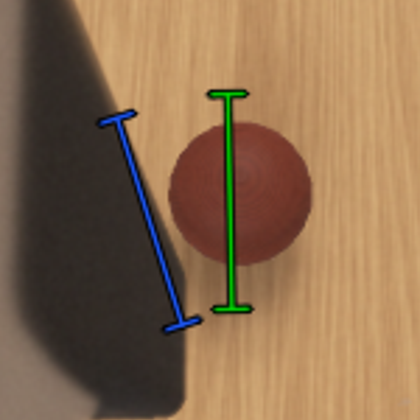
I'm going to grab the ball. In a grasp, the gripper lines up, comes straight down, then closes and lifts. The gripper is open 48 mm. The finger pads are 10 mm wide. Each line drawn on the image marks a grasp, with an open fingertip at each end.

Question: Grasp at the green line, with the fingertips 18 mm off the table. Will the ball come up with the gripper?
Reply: Yes.
